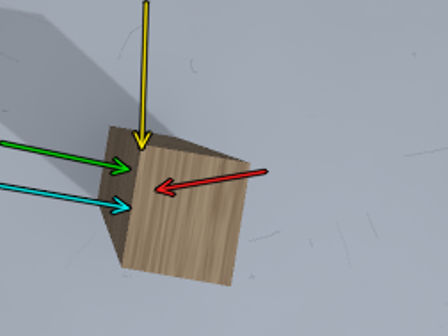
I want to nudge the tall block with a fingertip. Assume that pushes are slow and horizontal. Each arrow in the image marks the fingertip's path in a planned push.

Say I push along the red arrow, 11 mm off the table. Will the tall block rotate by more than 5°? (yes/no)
yes
